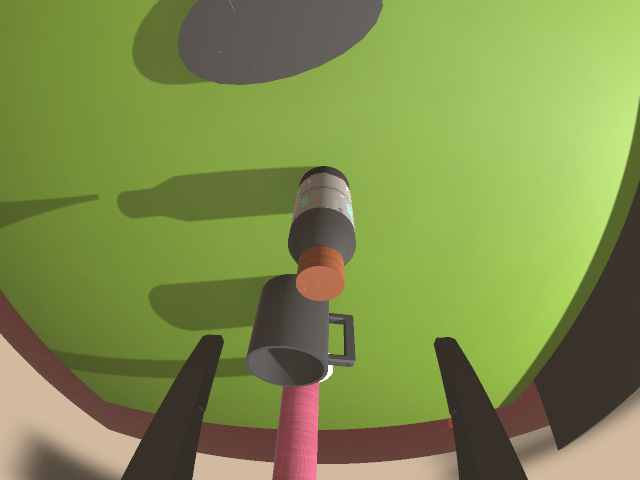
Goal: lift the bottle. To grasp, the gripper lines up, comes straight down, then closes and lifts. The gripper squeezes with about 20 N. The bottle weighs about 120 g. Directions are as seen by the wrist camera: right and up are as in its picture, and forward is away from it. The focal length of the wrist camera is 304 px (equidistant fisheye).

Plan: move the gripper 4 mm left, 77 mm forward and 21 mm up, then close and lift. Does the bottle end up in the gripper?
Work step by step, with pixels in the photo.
Open fingertips: [251, 272] and [388, 273]
Their height above the table: 98 mm
Way in: clear.
The fingers overlap it by 24 mm from their tips.
They meet a corner or a slope.
That's too steep for friction to hold.
Answer: No.

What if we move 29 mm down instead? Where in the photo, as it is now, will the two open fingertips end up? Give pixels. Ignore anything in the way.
[228, 395] and [428, 397]

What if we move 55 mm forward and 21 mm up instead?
[249, 275] and [403, 277]

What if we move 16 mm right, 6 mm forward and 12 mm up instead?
[261, 310] and [464, 308]

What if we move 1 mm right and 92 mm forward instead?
[263, 298] and [390, 300]

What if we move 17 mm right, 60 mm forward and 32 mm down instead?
[279, 357] and [422, 356]

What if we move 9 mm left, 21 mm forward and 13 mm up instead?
[218, 299] and [405, 302]

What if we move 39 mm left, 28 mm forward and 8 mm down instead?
[174, 331] and [341, 341]

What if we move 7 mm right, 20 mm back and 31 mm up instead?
[221, 273] and [475, 274]
